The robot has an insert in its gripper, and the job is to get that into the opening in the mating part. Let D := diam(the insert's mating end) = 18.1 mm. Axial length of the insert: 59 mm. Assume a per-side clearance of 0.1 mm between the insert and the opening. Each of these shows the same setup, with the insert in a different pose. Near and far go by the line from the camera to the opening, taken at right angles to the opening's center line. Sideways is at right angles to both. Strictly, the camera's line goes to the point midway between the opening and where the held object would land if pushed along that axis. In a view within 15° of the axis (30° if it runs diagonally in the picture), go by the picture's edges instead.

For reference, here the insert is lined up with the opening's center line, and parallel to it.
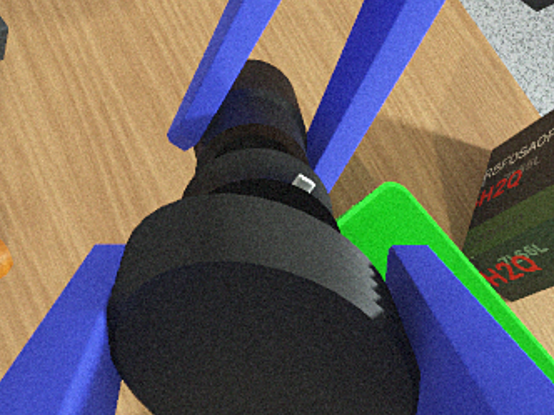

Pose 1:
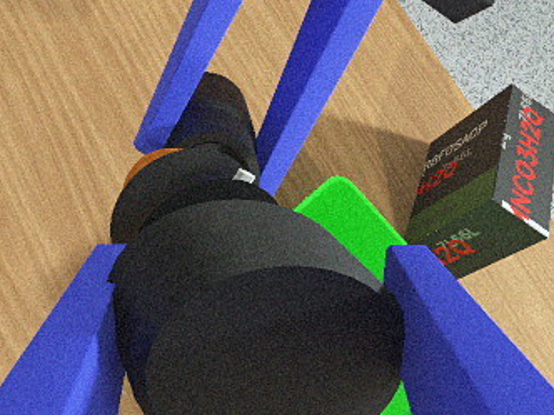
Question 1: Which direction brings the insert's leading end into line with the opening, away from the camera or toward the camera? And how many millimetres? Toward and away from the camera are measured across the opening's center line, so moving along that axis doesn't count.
10 mm away

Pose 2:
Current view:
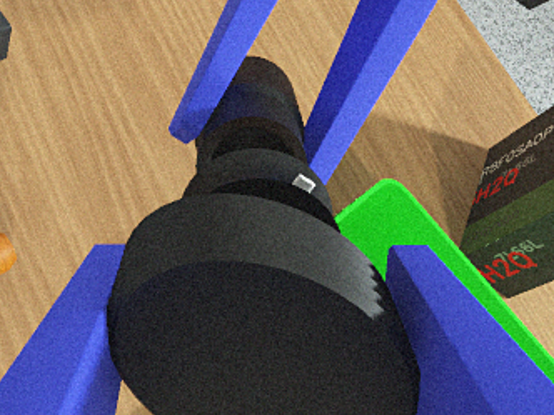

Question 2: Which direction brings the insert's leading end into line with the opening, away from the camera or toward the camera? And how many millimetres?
0 mm

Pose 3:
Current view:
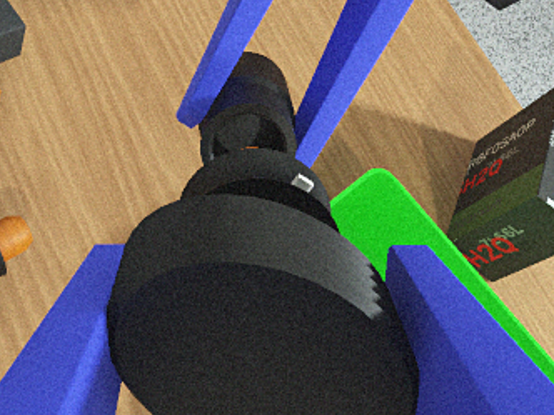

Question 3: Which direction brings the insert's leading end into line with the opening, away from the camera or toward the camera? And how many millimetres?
5 mm away

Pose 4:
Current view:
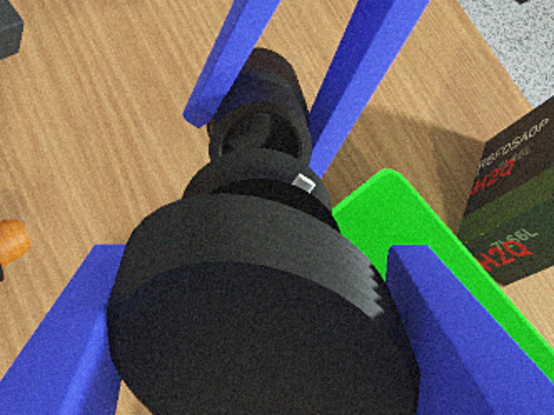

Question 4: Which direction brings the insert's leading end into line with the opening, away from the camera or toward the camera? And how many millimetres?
1 mm away

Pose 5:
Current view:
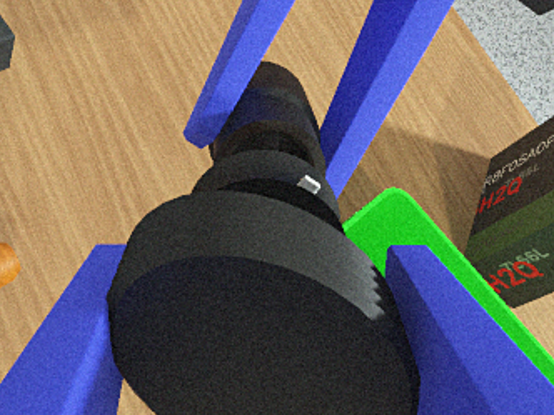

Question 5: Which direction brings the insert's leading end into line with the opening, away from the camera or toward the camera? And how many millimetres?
0 mm

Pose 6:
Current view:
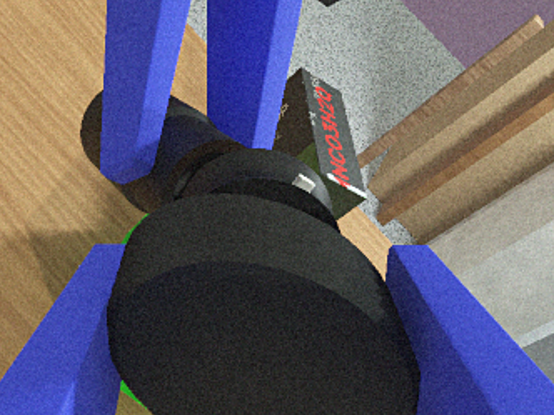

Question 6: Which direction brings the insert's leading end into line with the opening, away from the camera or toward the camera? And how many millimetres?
3 mm toward

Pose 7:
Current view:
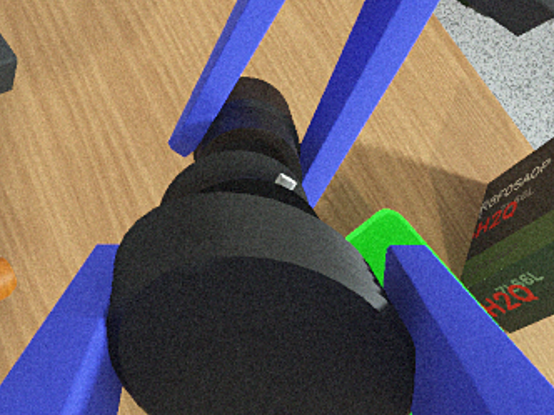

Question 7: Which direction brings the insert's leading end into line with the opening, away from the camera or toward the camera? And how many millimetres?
2 mm away
